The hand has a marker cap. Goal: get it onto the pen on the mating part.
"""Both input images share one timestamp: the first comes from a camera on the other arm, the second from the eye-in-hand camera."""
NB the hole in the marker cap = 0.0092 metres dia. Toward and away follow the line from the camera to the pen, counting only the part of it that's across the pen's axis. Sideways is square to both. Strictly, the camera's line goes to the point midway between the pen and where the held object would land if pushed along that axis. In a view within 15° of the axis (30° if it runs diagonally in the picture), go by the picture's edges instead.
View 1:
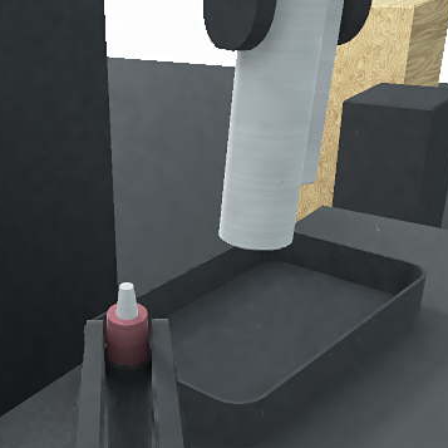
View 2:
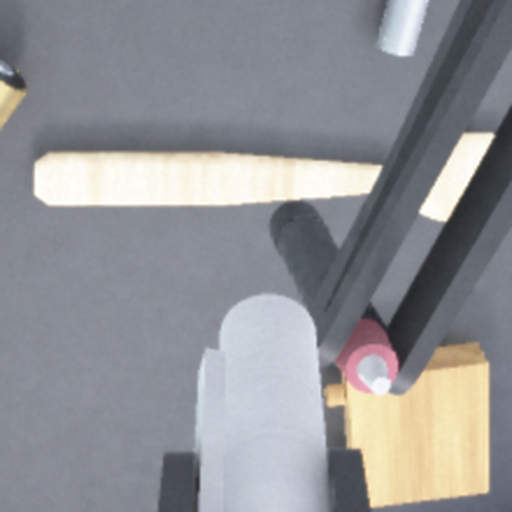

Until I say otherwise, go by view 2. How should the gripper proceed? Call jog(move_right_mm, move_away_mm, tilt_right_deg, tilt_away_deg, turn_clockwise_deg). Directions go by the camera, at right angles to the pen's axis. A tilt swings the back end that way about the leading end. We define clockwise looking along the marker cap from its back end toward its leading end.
jog(10.9, 19.6, 9, -4, 0)
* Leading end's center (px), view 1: (255, 238)
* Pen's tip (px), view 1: (126, 286)
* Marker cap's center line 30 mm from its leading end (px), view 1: (278, 52)
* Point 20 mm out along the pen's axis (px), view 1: (124, 189)
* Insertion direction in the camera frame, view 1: [0.06, 0.81, 0.59]
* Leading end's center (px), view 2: (267, 335)
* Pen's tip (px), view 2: (381, 386)
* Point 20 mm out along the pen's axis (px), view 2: (414, 448)
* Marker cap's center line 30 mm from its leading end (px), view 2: (271, 467)
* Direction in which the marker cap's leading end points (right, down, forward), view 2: [0.07, -0.55, 0.83]
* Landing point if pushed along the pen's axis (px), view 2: (255, 302)
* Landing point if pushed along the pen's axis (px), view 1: (249, 297)
